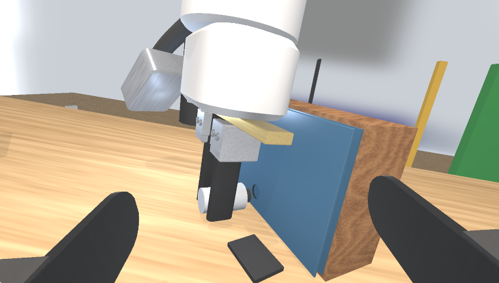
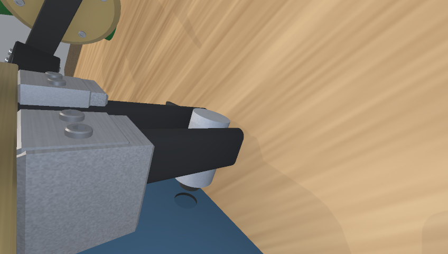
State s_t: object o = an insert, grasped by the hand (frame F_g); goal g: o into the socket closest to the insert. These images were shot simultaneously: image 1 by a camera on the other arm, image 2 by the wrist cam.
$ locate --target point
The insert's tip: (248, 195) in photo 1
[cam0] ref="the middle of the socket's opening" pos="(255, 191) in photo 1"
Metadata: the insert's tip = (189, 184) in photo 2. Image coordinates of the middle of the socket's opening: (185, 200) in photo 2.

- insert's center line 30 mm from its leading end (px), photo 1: (212, 199)
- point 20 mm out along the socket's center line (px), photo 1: (233, 194)
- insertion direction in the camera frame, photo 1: [0.88, 0.01, 0.47]
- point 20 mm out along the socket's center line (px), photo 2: (196, 167)
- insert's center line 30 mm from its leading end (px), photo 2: (206, 132)
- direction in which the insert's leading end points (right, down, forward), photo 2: [-0.32, 0.91, 0.26]
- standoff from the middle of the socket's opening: 8.2 mm
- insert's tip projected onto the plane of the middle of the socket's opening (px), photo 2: (185, 197)
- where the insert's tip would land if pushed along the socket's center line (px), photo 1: (256, 193)
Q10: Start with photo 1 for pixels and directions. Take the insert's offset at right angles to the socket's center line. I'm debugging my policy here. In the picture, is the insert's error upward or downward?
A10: Downward
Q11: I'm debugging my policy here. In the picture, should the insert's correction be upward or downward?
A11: Upward
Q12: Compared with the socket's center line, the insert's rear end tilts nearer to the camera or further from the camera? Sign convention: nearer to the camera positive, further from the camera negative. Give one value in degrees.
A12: 0
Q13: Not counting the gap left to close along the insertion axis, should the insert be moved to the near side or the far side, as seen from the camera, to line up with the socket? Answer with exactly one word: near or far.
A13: far
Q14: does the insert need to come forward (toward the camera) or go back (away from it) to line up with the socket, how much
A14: back, 1.1 mm
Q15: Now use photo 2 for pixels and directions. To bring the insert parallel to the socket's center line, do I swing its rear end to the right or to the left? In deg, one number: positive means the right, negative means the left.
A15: 0
